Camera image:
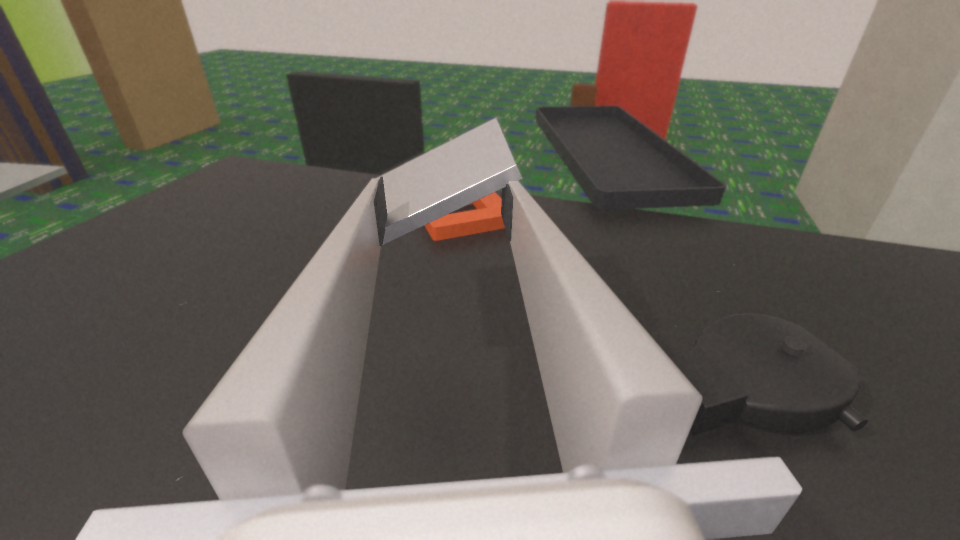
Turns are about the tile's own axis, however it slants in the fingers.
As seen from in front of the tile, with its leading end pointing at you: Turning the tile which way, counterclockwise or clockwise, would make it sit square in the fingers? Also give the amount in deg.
26 degrees counterclockwise
